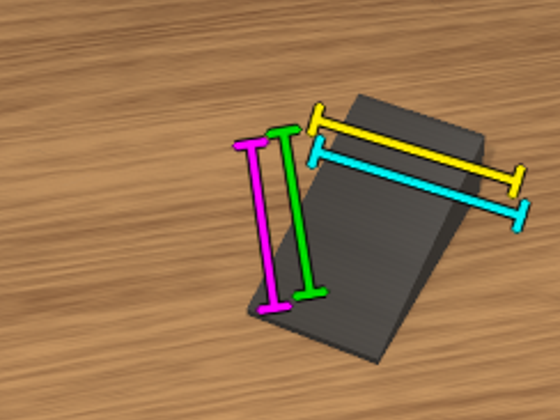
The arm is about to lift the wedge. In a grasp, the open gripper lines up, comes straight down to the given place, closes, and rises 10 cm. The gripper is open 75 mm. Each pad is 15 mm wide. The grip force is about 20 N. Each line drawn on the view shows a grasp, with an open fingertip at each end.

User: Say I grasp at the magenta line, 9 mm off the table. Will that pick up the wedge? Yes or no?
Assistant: No
